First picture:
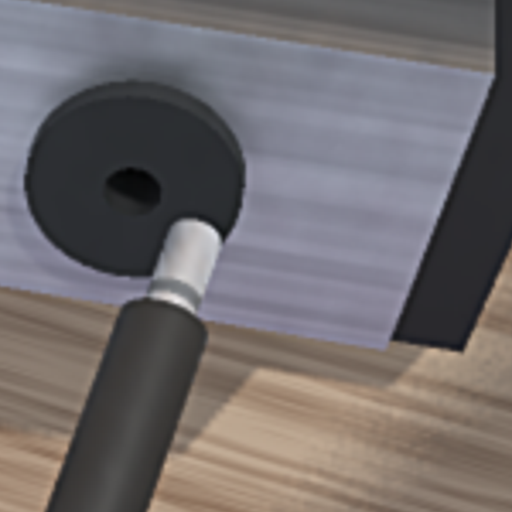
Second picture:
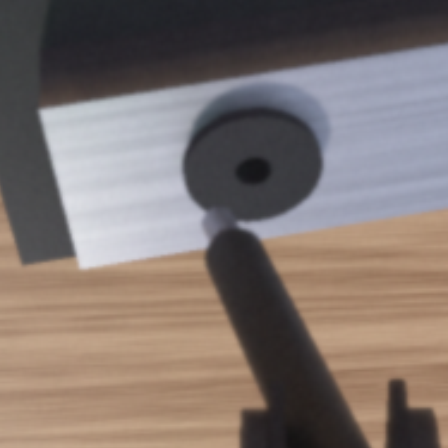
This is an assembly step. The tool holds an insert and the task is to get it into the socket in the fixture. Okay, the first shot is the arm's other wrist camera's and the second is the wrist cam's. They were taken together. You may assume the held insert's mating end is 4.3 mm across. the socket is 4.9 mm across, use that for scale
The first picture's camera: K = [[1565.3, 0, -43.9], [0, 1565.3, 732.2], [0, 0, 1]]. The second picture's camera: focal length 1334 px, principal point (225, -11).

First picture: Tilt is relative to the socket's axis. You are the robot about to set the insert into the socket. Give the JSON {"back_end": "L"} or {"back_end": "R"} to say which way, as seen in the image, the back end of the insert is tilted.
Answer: {"back_end": "L"}
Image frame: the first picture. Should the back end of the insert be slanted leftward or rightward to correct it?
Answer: It should be slanted rightward.
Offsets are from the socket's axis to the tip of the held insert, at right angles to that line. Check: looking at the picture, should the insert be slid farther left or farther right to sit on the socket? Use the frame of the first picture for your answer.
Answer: Farther left
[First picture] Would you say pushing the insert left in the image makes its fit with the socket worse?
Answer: No
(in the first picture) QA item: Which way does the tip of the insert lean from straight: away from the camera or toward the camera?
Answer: The tip leans 14° toward the camera.
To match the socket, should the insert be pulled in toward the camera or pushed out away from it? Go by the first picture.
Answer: Pushed out
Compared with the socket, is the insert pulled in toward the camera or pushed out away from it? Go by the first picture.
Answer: Pulled in
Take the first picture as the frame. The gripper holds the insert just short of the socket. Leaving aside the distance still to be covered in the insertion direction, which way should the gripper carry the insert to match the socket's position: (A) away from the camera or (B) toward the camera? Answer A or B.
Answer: A
